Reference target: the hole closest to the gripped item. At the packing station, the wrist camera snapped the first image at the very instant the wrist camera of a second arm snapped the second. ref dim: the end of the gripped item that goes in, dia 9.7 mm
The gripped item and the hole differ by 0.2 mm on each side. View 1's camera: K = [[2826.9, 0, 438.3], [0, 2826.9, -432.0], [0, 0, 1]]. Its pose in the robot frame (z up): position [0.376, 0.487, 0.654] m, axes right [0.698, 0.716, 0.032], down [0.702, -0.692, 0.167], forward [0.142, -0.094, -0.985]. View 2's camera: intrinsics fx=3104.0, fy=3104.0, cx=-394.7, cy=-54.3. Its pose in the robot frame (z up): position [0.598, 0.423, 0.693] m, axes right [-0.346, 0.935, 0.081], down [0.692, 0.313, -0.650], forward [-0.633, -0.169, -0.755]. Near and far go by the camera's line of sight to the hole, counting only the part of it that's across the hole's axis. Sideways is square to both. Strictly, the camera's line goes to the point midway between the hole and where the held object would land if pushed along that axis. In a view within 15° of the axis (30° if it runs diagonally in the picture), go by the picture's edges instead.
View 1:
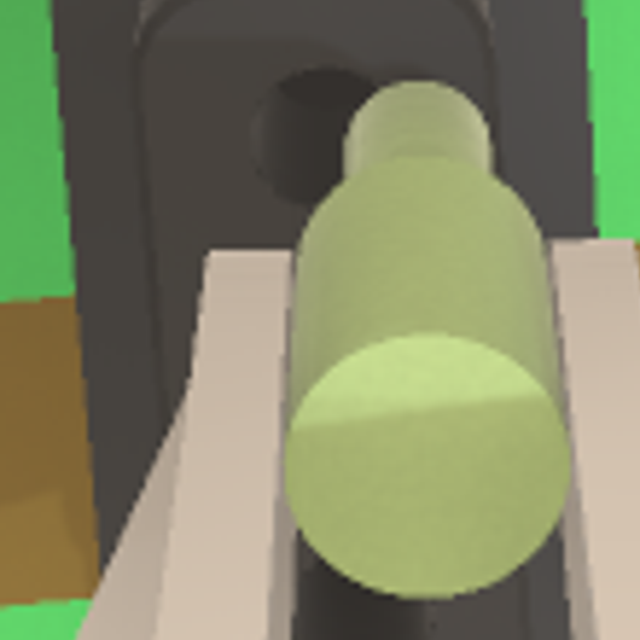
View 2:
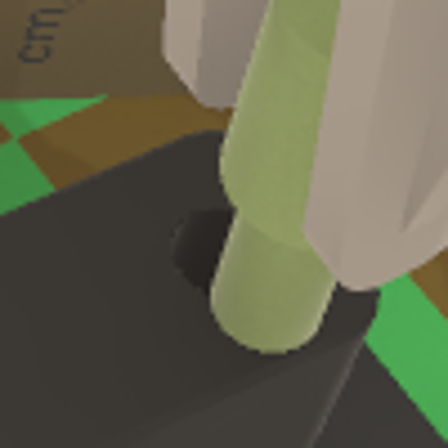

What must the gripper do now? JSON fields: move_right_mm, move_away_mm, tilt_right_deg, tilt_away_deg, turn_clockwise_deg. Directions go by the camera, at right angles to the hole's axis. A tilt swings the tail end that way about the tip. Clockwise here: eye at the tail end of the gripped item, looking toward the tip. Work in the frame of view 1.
{"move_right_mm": -6.2, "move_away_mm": -0.5, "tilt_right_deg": 1, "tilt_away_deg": -2, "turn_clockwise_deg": 0}
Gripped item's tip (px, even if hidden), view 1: (418, 145)
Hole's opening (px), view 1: (326, 139)
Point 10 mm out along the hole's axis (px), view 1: (325, 196)
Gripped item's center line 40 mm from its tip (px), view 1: (426, 447)
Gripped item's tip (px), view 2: (264, 307)
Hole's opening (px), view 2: (229, 253)
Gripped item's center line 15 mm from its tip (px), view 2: (301, 206)
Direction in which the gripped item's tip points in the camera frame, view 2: [-0.04, 0.65, 0.76]
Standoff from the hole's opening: 0.3 mm
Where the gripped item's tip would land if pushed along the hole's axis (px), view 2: (263, 309)
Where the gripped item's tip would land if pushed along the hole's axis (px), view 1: (418, 143)
